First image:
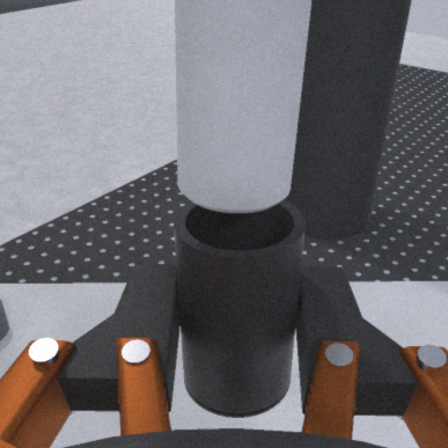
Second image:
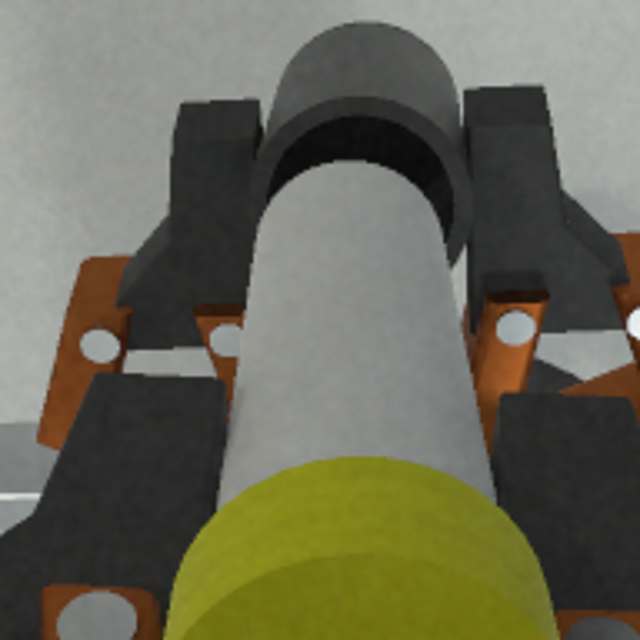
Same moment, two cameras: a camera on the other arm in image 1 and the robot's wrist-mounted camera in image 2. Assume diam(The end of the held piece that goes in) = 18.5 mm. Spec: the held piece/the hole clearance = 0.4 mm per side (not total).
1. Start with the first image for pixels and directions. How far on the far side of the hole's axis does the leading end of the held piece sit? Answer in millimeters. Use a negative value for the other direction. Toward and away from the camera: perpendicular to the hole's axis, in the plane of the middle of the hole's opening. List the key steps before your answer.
The first image: tip at (233, 188), hole at (239, 220)
The second image: tip at (349, 250), hole at (360, 208)
Let g be the gap along the axis, d the offset away from the first image's camera, and s the offset to the right in the first image
s ≈ -1.0 mm
In the first image it looks 5.3 mm out along the axis: 0.87 g + 0.5 d = 5.3
In the second image it looks 4.1 mm out along the axis: 0.29 g - 0.95 d - 0.12 s = 4.1
Solving: g = 7.2 mm, d = -2.0 mm
Answer: -2.0
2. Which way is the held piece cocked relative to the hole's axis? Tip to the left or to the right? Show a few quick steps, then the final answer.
Tip at (233, 188)
20 mm back along its center line: (239, 62)
If it were straight, that would be at (234, 63)
The difference has a component of 5.0 px to the right
At about 6.94 px/mm, that's 5.0 / 6.94 = 0.7 mm
Its tail end leans asin(0.7 / 20) = 2° that way, so its tip points to the left
Answer: Left
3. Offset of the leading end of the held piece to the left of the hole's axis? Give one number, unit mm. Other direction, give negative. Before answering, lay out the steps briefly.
Tip at (233, 188), hole at (239, 220)
Gap along the axis ≈ 7.2 mm
Pushed straight in, it lands at (233, 226)
Its miss has a component of 5.9 px to the left
Scale that way ≈ 5.73 px/mm
Offset = 5.9 / 5.73 = 1.0 mm
Answer: 1.0
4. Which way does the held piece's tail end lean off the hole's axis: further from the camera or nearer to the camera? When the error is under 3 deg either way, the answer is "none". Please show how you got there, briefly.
If it were straight, the held piece would be seen about 63° from end-on
It's seen about 64° from end-on
Its tail end leans 64 - 63 = 1° further from the camera, so its tip points nearer to the camera
Answer: none
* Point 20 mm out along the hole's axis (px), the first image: (241, 108)
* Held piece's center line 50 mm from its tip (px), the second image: (355, 472)
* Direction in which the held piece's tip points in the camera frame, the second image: [-0.01, -0.42, 0.91]
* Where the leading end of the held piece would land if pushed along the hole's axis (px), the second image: (351, 227)
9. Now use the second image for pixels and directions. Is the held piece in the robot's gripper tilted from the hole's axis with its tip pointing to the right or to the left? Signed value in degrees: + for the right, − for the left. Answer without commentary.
-2
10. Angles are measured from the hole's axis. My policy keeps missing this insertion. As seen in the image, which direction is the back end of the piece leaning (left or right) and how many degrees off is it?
Right, 2 degrees
